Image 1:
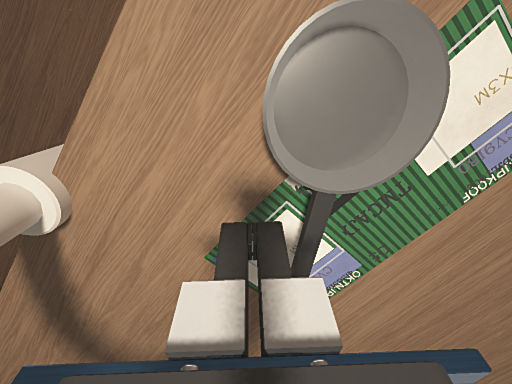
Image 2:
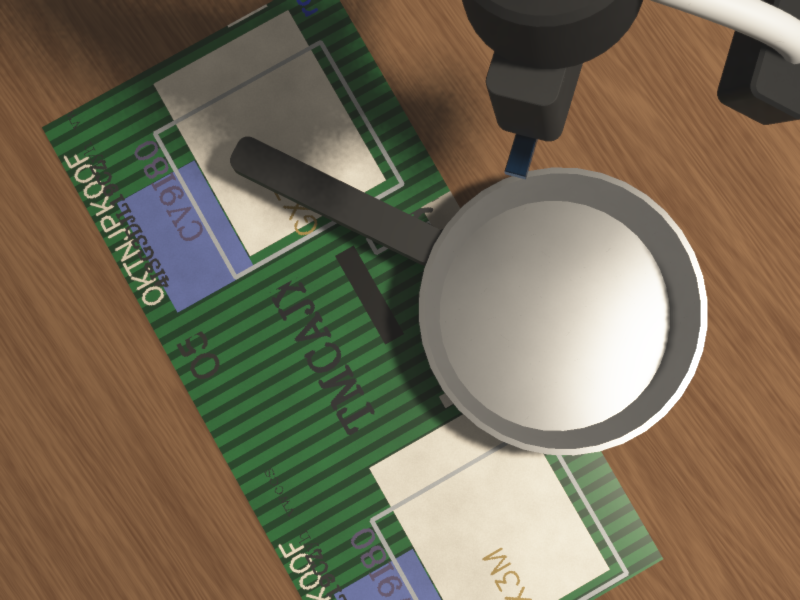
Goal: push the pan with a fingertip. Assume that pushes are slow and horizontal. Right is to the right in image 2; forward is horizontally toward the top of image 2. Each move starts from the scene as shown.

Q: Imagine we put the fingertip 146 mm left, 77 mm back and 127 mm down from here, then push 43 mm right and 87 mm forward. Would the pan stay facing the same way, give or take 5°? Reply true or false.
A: false

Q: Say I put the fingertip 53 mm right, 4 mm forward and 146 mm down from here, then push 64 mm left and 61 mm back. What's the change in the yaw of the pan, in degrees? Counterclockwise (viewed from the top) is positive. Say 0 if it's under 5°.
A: 25

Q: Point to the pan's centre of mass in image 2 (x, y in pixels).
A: [543, 306]
